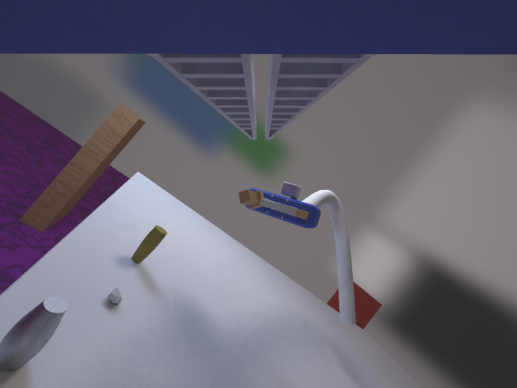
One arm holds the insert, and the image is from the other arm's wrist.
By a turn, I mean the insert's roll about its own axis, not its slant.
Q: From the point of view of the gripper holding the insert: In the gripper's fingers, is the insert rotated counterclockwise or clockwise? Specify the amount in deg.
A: 31 degrees clockwise

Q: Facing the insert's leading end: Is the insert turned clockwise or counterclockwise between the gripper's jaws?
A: counterclockwise
